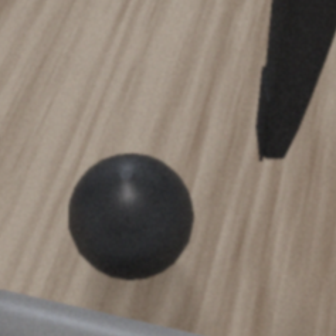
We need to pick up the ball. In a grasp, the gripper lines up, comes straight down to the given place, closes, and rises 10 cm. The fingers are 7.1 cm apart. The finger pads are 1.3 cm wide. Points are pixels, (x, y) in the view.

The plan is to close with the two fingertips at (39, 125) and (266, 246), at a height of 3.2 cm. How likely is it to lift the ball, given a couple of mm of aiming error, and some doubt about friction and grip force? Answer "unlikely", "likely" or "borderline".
unlikely
